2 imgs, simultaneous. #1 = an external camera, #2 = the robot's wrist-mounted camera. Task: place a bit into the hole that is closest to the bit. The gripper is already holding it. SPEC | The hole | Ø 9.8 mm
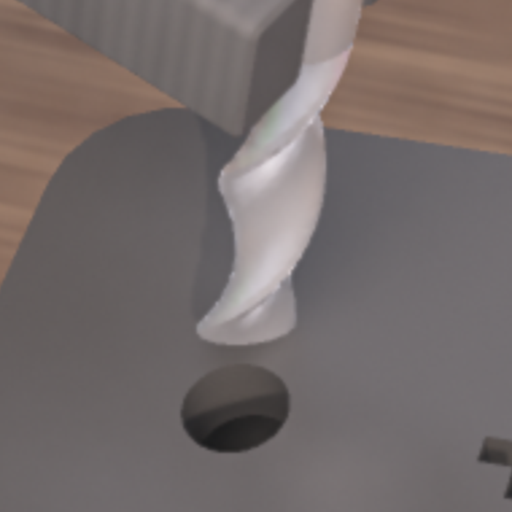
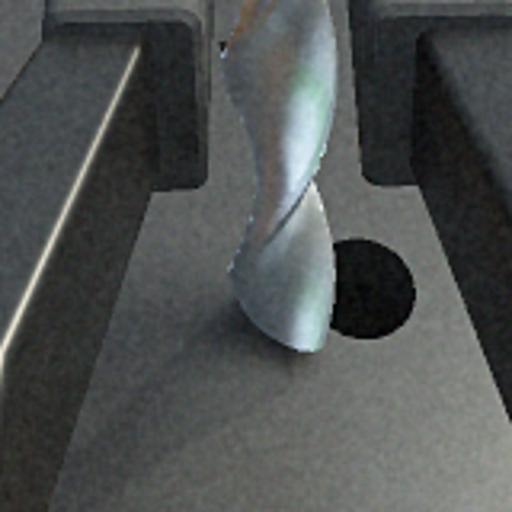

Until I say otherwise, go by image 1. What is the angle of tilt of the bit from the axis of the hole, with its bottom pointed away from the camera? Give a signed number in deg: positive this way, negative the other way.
5
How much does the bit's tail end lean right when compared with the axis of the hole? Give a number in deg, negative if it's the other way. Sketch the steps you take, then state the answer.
Bottom at (246, 325)
30 mm back along its center line: (282, 120)
If it were straight, that would be at (193, 109)
The difference has a component of 83.7 px right
At about 11.97 px/mm, that's 83.7 / 11.97 = 7.0 mm
Its tail end leans asin(7.0 / 30) = 13° that way, so its bottom points left
=> 13
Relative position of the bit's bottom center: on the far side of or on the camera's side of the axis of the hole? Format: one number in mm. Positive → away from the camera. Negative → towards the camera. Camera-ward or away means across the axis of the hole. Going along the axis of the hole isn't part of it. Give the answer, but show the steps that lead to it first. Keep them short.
Image 1: bottom at (246, 325), hole at (235, 408)
Image 2: bottom at (281, 319), hole at (361, 288)
Let g be the gap along the axis, d the offset away from image 1's camera, and s the offset to the right in image 1
s ≈ 2.7 mm
In image 1 it looks 7.0 mm out along the axis: 0.61 g + 0.79 d - 0.01 s = 7.0
In image 2 it looks -4.5 mm out along the axis: 0.49 g - 0.78 d + 0.38 s = -4.5
Solving: g = 1.3 mm, d = 7.9 mm
=> 7.9
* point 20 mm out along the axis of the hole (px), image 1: (200, 269)
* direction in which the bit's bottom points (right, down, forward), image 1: [-0.20, 0.63, 0.75]
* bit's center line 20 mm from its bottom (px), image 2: (280, 150)
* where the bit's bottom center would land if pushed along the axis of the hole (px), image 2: (280, 326)
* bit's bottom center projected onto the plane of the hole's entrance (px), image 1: (248, 333)
